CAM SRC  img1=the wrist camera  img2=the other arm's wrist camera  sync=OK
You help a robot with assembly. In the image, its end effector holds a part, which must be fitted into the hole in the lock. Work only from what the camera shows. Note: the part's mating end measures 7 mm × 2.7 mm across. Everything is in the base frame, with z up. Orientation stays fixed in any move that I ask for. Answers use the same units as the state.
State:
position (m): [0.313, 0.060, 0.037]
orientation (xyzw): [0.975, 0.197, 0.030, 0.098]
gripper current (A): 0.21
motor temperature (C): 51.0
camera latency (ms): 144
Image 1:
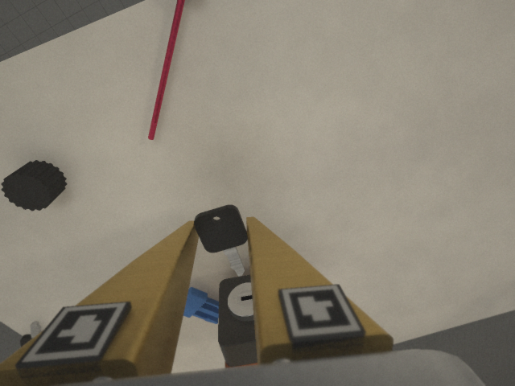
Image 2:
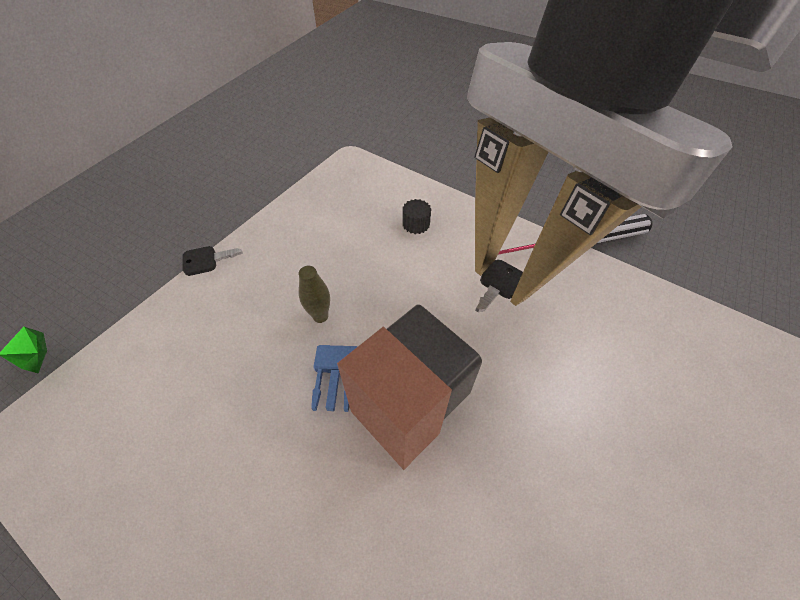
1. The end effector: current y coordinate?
0.060

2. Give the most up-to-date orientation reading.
[0.975, 0.197, 0.030, 0.098]
